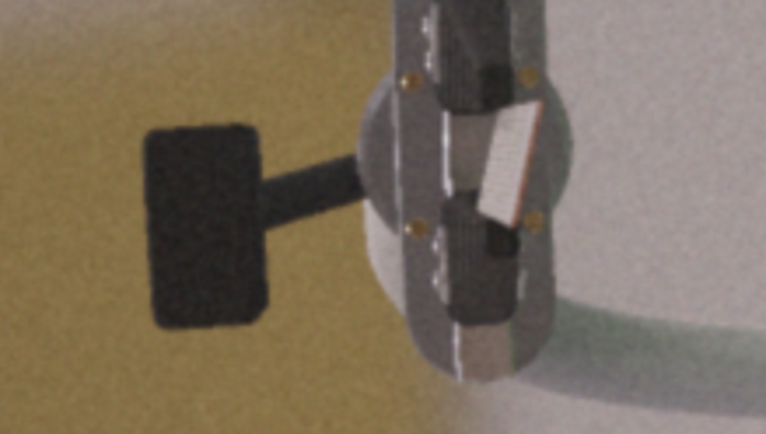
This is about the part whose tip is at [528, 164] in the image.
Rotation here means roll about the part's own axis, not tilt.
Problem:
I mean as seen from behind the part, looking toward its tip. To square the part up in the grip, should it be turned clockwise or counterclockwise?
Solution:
Clockwise

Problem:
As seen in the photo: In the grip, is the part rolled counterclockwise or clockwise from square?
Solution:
Clockwise

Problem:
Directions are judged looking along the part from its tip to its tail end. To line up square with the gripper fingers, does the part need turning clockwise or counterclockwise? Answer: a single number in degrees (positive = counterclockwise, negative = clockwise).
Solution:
15
